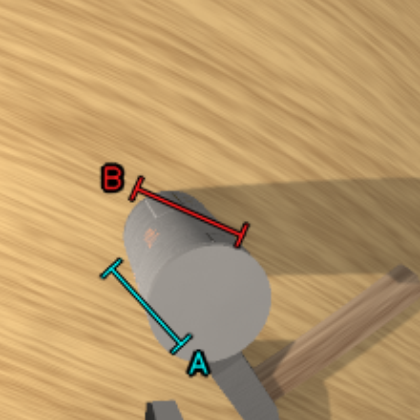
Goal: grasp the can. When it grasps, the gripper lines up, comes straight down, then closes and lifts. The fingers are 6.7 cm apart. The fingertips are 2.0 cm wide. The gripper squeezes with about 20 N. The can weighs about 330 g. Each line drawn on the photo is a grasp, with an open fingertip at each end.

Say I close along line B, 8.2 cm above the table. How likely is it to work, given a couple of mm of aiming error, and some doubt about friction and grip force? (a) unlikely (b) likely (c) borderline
a
